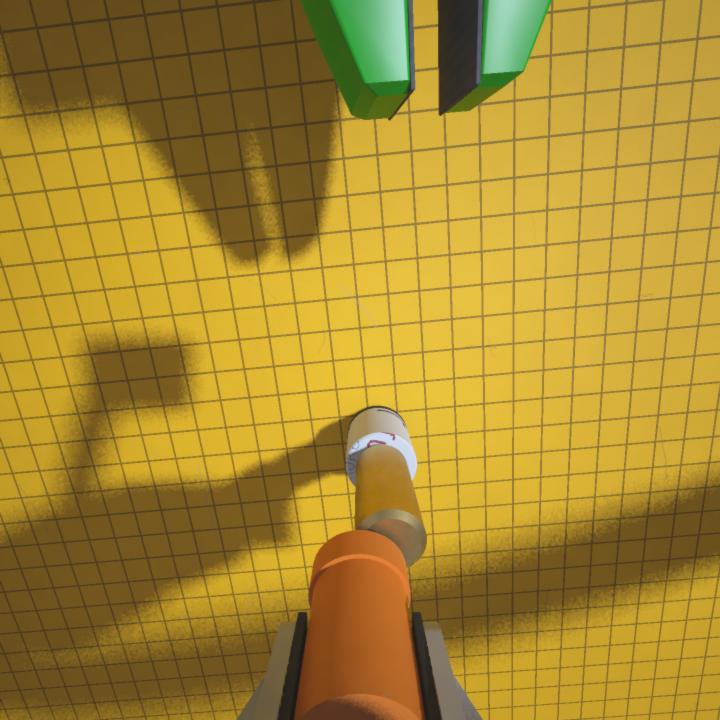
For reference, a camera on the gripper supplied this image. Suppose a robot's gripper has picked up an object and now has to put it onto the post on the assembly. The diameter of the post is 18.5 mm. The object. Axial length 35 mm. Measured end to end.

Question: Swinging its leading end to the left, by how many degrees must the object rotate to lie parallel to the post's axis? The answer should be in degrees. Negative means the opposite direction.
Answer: 0

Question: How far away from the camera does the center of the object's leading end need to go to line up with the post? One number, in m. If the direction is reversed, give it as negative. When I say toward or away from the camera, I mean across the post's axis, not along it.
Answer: -0.0055

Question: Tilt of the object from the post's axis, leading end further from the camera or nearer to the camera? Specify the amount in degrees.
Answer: 0 degrees

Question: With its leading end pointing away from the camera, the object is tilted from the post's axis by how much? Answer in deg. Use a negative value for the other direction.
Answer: 0
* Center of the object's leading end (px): (359, 569)
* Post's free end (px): (391, 545)
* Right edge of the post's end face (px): (421, 544)
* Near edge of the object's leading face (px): (356, 529)
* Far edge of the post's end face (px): (392, 571)
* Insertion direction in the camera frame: [0.00, -0.23, 0.97]
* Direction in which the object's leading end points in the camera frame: [0.00, -0.23, 0.97]
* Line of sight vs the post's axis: 40 degrees
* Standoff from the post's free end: 0.0011 m
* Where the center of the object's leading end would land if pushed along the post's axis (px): (359, 566)
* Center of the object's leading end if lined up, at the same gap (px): (391, 548)
